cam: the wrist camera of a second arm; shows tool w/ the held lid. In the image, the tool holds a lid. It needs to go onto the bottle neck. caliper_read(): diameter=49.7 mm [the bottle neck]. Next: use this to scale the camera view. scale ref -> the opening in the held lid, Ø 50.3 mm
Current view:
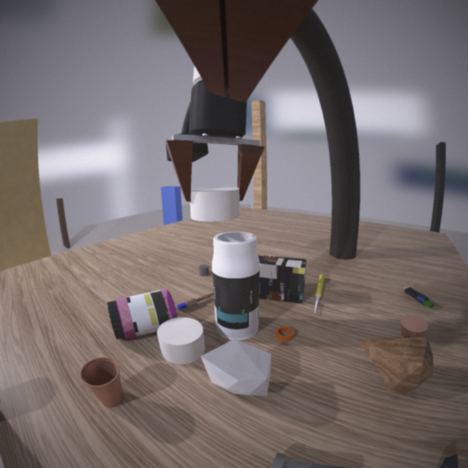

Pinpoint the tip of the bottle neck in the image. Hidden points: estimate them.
(235, 236)

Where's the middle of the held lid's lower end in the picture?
(215, 216)

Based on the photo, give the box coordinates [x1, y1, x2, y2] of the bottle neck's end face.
[214, 231, 256, 243]

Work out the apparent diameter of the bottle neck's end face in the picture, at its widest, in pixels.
42 px

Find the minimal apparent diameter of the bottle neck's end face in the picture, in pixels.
11 px

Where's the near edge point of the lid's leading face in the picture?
(214, 221)

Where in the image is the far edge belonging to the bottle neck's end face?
(234, 231)

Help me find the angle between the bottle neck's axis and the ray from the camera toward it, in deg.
74°

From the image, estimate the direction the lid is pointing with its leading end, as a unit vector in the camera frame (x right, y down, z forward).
[0.02, 0.96, 0.27]

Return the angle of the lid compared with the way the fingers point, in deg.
4°

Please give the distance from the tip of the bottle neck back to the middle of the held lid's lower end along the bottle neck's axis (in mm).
25.5 mm

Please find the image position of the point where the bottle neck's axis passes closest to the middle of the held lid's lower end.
(234, 214)

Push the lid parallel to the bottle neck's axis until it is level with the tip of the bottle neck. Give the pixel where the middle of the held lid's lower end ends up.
(216, 239)

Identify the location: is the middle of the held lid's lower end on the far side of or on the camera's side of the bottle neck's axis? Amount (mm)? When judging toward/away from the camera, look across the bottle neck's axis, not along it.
Hard to tell from this view: somewhere between 12.0 mm to the camera's side and 6.0 mm to the far side. A closer look or another angle would help.

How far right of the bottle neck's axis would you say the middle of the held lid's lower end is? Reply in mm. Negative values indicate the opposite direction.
-21.2
